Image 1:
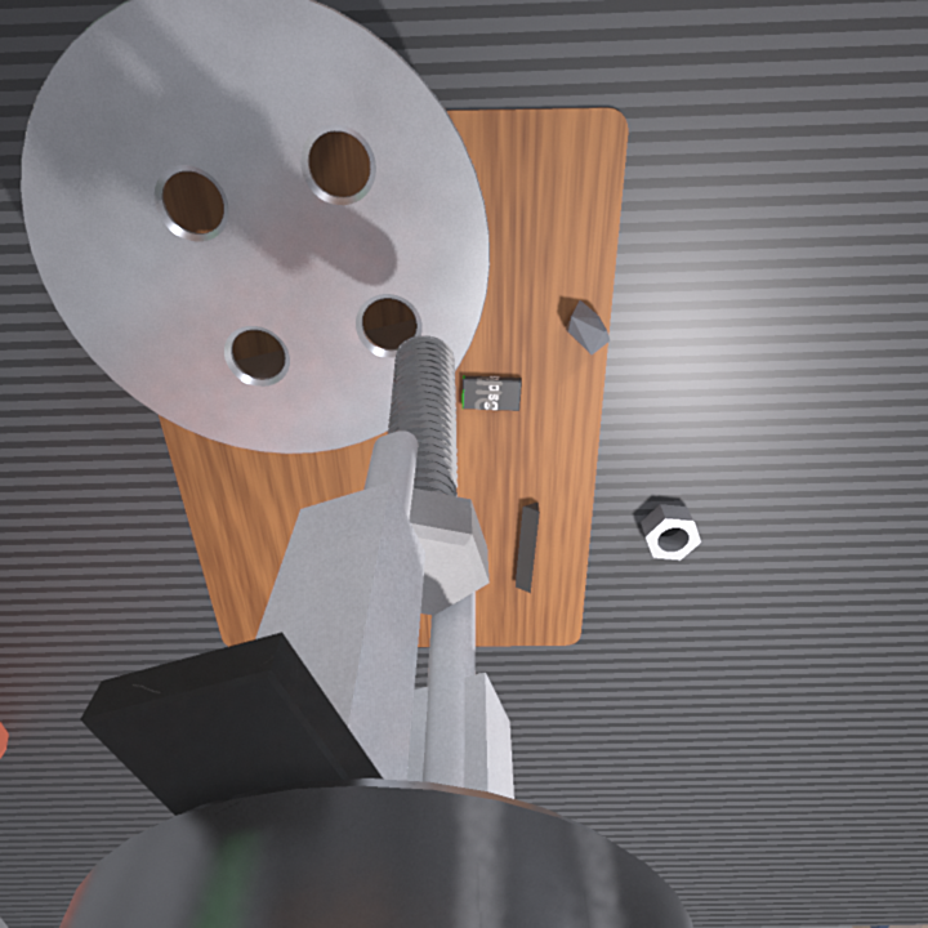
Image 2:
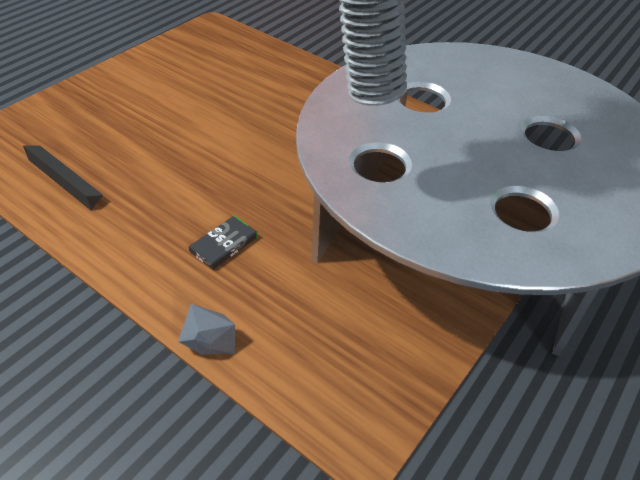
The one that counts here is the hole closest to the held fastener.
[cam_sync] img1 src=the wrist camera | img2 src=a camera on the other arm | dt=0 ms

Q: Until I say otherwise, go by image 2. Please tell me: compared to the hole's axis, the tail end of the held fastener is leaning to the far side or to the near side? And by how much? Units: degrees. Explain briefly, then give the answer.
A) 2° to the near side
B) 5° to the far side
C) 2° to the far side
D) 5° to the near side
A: If it were straight, the held fastener would be seen about 58° from end-on
It's seen about 63° from end-on
Its tail end leans 63 - 58 = 5° to the far side, so its tip points to the near side
Answer: B
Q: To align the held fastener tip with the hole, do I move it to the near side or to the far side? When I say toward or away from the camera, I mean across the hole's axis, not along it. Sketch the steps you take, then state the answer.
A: Image 2: tip at (377, 92), hole at (380, 161)
Image 1: tip at (425, 359), hole at (388, 326)
Let g be the gap along the axis, d the offset away from image 2's camera, and s the offset to the right in image 2
s ≈ -4.3 mm
In image 2 it looks 22.6 mm out along the axis: 0.78 g + 0.62 d + 0.01 s = 22.6
In image 1 it looks 14.0 mm across the axis (right is positive): -0.67 d - 0.75 s = 14.0
Solving: g = 41.8 mm, d = -16.1 mm
Answer: Far side
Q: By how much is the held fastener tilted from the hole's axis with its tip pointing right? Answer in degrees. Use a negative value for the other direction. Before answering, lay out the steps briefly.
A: Tip at (377, 92)
20 mm back along its center line: (373, 33)
If it were straight, that would be at (384, 36)
The difference has a component of 11.1 px left
At about 3.23 px/mm, that's 11.1 / 3.23 = 3.4 mm
Its tail end leans asin(3.4 / 20) = 10° that way, so its tip points right
Answer: 10
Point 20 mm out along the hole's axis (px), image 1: (383, 347)
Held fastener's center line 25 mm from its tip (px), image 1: (423, 407)
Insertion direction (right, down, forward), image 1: [0.00, -0.53, 0.85]
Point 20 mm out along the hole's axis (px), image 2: (386, 120)
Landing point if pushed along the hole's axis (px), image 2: (366, 186)
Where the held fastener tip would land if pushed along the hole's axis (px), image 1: (431, 314)
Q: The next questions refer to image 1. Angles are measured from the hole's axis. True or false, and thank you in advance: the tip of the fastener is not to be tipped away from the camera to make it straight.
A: False
